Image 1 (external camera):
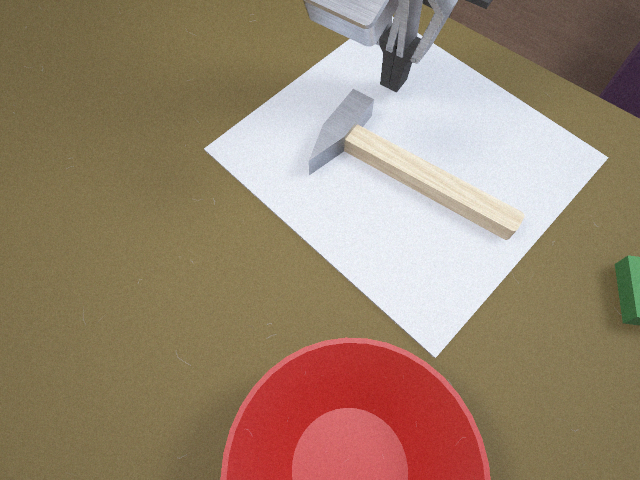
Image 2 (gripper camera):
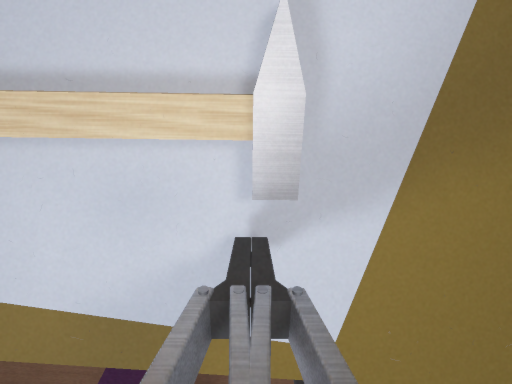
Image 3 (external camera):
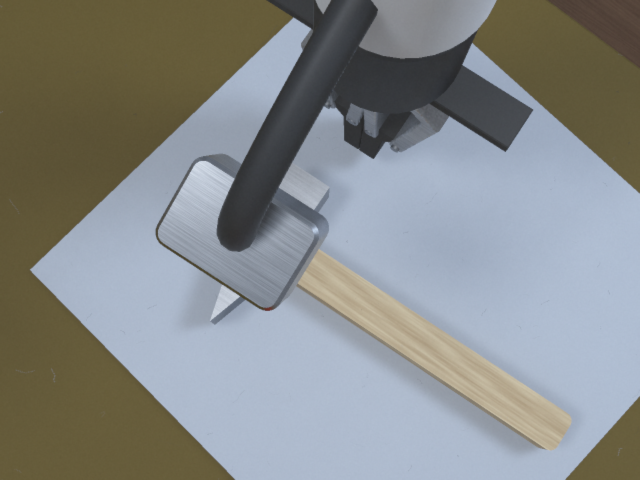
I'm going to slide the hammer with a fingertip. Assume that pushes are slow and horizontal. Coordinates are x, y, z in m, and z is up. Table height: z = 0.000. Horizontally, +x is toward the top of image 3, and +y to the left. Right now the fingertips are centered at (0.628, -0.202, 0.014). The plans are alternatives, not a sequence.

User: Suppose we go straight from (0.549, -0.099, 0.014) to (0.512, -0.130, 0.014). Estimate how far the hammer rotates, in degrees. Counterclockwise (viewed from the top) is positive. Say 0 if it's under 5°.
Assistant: 24

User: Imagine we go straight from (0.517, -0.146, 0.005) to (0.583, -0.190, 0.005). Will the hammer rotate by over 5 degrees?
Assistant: Yes

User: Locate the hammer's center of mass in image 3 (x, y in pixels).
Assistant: (288, 247)

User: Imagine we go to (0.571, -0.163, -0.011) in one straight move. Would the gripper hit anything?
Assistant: Yes.

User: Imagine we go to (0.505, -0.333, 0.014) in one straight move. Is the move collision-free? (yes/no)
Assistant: yes

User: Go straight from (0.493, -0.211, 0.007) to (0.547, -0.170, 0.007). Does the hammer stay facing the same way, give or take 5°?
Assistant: No

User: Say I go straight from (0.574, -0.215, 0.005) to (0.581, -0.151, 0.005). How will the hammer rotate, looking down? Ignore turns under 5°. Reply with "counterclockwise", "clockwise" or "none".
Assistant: counterclockwise

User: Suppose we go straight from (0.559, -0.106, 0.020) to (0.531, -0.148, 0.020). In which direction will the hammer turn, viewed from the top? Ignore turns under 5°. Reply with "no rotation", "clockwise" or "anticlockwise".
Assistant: anticlockwise

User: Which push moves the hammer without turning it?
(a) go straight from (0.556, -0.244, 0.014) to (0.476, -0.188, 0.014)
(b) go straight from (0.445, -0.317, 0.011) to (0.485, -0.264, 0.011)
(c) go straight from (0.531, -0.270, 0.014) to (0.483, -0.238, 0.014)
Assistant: (b)

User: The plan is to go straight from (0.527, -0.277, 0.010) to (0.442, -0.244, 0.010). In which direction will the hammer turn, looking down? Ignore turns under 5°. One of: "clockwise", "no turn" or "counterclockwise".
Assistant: clockwise

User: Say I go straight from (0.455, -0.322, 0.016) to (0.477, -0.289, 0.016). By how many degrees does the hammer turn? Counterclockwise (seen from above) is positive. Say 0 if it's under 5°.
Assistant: 0

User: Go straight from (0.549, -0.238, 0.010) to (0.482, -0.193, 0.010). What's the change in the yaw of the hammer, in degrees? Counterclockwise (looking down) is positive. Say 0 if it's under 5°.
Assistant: -41

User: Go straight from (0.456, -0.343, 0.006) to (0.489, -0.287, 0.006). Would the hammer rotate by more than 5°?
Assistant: No.

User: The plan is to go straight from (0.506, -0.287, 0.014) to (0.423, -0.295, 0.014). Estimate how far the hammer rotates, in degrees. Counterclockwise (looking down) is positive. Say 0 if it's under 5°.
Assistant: -13

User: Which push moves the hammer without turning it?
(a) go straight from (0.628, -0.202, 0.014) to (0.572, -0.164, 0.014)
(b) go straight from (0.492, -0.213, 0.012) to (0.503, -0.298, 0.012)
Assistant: (a)

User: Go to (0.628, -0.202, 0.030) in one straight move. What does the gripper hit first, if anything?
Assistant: Nothing
